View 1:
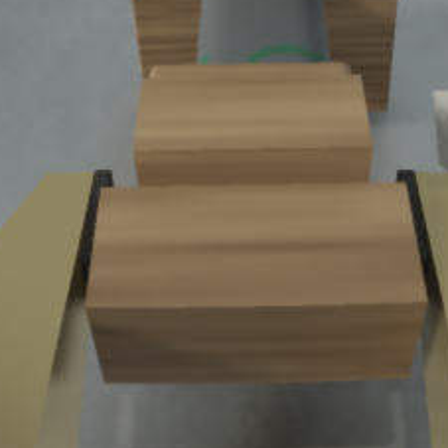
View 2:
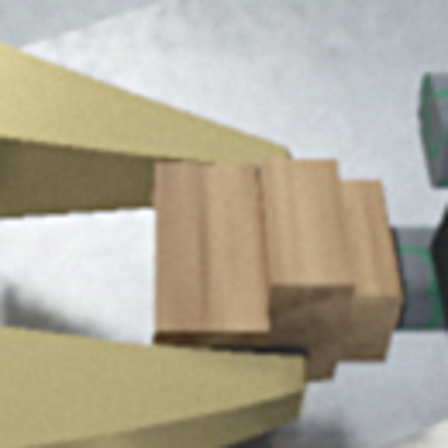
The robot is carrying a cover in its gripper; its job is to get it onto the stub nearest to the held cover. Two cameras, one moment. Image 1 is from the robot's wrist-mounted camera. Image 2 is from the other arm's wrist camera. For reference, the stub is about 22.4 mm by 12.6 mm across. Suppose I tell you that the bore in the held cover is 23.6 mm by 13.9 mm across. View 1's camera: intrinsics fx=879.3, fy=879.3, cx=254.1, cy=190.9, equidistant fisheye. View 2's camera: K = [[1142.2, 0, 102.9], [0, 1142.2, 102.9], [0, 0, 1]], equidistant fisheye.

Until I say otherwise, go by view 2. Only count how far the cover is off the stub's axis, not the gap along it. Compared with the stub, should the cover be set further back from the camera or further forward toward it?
Further forward
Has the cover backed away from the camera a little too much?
Yes
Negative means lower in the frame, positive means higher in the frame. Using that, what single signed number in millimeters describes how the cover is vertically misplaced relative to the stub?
+1.6 mm
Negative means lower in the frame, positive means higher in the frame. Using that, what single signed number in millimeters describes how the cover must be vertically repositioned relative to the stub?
-1.6 mm
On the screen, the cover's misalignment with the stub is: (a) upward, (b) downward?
(a) upward
